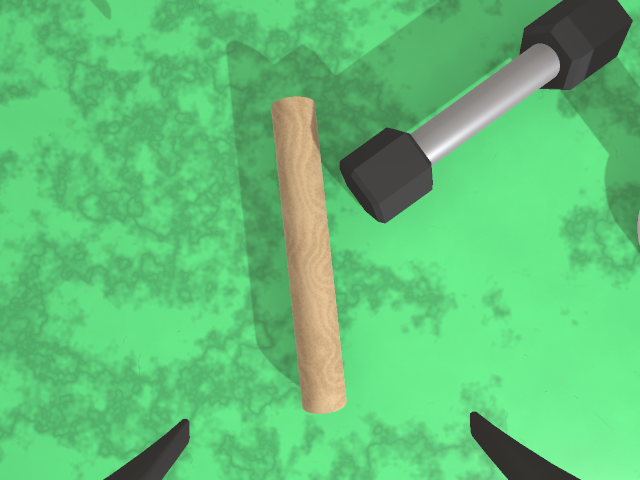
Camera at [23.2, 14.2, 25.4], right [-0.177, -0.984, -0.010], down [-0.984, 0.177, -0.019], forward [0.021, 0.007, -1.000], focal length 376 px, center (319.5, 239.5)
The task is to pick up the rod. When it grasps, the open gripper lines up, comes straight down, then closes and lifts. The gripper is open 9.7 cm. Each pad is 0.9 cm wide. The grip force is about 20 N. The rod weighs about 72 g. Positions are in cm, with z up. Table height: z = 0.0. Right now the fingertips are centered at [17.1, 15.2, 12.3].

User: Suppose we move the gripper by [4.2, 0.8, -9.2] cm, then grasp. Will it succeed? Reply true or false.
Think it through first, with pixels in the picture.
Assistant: Open fingertips: [219, 286] and [383, 282]
Their height above the table: 3.1 cm
Way in: clear.
Between the pads: nothing. They close 0.3 cm short of it.
Answer: false
